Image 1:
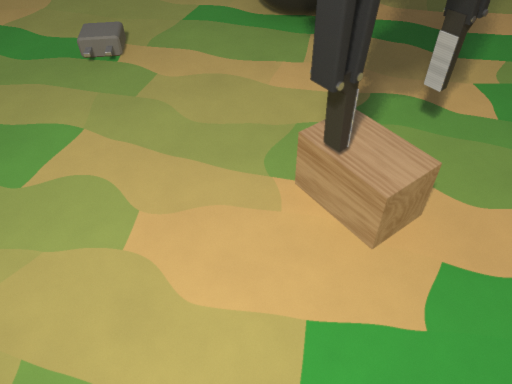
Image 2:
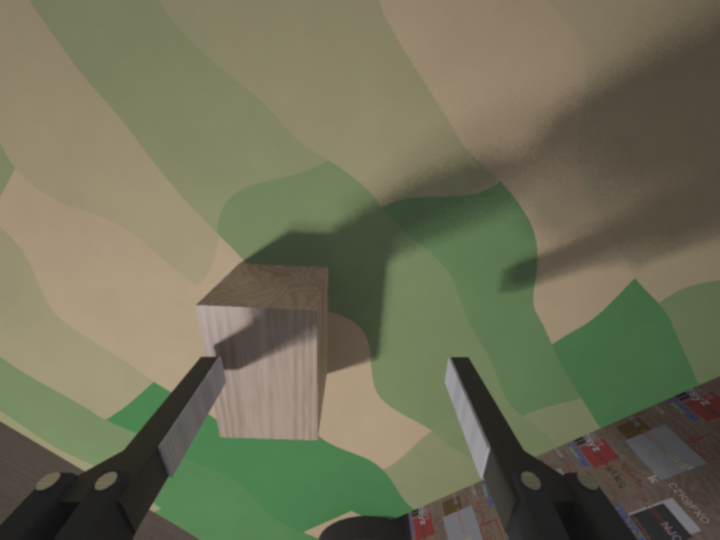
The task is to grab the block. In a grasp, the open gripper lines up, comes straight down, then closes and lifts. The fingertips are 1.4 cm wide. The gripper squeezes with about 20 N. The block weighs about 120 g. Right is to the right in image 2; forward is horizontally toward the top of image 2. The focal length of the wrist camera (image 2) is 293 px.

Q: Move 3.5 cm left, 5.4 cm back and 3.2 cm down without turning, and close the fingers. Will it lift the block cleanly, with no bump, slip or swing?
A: Yes

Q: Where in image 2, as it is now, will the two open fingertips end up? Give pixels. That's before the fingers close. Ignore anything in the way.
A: (205, 403) and (366, 403)

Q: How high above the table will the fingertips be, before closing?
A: 2.3 cm
